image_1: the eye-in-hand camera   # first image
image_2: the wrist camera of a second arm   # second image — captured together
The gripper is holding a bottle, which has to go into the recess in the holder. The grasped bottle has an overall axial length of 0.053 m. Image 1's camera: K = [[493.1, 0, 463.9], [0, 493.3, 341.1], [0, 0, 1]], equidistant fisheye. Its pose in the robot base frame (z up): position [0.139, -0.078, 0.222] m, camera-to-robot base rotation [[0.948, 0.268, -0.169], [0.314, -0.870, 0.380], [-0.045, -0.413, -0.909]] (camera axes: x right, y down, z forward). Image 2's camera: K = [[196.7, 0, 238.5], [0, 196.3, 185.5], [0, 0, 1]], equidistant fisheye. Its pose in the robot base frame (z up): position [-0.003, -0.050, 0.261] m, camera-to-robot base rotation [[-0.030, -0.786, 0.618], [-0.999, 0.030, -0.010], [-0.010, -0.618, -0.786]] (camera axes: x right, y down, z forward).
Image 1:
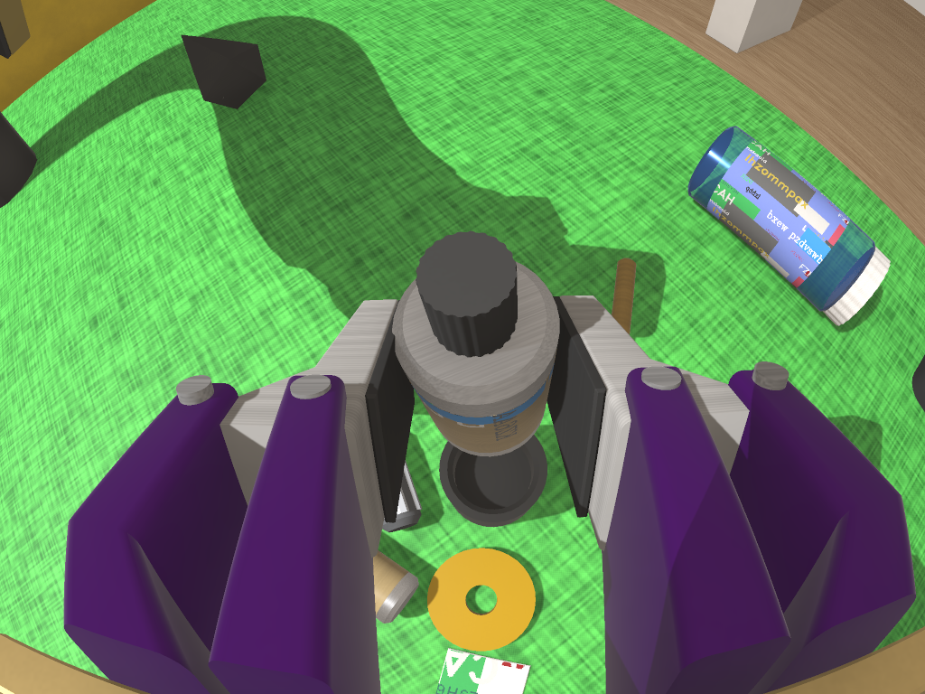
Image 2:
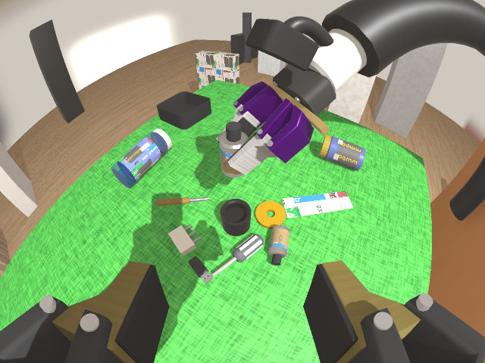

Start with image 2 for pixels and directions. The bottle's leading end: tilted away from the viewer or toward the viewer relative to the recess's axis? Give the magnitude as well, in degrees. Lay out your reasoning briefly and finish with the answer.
If it were straight, the bottle would be seen about 43° from end-on
It's seen about 40° from end-on
Its upper end leans 43 - 40 = 3° toward the viewer, so its leading end points away from the viewer
Final answer: Away, 3 deg
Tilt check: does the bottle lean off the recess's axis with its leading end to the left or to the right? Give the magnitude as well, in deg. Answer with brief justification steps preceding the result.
Leading end at (234, 169)
50 mm back along its center line: (233, 128)
If it were straight, that would be at (232, 126)
The difference has a component of 1.0 px to the right
At about 1.25 px/mm, that's 1.0 / 1.25 = 0.8 mm
Its upper end leans asin(0.8 / 50) = 1° that way, so its leading end points to the left
Final answer: Left, 1 deg
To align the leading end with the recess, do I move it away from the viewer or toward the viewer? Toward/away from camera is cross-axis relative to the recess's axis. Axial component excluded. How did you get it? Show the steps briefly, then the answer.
Leading end at (234, 169), recess at (235, 211)
Gap along the axis ≈ 84.4 mm
Pushed straight in, it lands at (236, 212)
Its miss has a component of 1.2 px toward the viewer
Scale that way ≈ 0.65 px/mm
Offset = 1.2 / 0.65 = 1.8 mm
Final answer: Away
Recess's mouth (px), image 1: (493, 468)
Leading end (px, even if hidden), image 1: (488, 403)
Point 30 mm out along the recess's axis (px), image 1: (494, 453)
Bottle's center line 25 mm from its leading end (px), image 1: (481, 359)
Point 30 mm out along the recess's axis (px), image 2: (235, 198)
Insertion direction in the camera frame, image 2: [0.01, 0.62, 0.79]
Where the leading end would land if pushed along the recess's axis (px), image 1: (488, 468)
